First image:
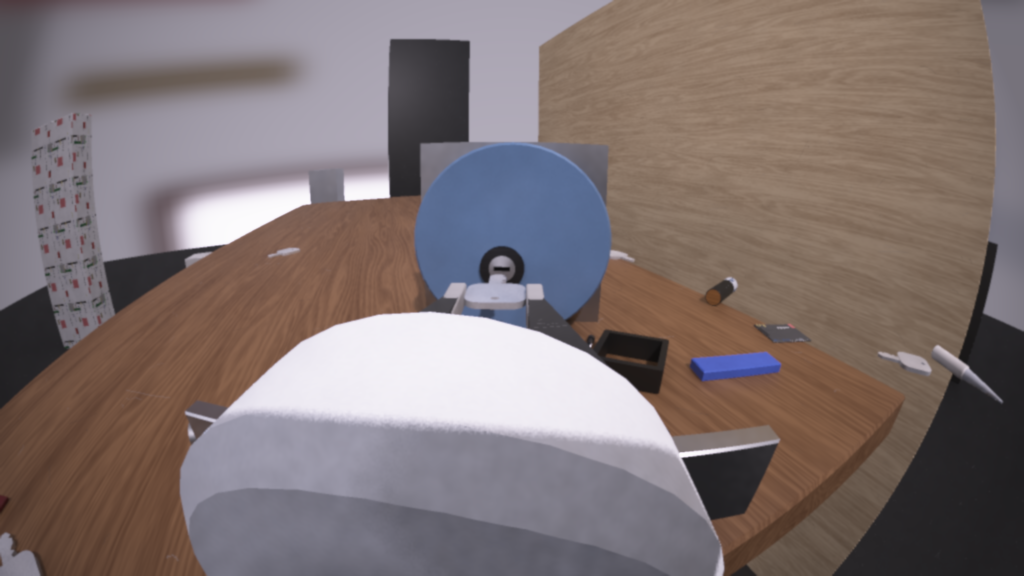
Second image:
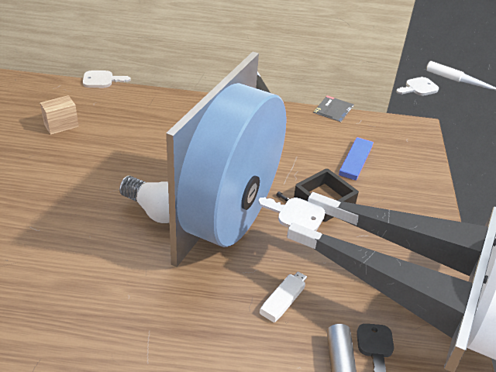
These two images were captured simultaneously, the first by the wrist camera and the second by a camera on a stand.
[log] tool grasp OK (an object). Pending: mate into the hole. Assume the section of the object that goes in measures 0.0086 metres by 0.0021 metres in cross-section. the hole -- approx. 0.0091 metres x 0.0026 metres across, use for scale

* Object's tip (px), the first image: (498, 276)
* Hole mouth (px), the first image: (501, 268)
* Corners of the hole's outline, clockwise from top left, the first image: (493, 266), (510, 266), (510, 271), (493, 271)
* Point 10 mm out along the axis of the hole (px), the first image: (501, 273)
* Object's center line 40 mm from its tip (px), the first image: (494, 301)
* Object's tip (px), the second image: (259, 199)
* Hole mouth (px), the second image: (252, 193)
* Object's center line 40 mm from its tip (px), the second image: (312, 219)
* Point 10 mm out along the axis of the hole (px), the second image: (265, 198)
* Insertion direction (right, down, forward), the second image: [-0.89, -0.33, 0.30]
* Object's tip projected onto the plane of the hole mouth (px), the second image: (251, 196)
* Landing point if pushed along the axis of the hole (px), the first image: (499, 272)

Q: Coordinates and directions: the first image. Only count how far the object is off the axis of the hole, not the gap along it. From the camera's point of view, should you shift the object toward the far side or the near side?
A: The near side

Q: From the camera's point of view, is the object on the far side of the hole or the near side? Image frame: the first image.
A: The far side

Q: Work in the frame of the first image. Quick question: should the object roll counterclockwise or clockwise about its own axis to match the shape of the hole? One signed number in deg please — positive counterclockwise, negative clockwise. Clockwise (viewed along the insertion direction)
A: 0

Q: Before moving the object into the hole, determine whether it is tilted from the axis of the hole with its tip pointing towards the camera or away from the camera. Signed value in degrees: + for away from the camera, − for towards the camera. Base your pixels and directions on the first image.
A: 0

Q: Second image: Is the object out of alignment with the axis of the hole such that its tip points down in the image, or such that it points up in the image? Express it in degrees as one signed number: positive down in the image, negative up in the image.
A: 0
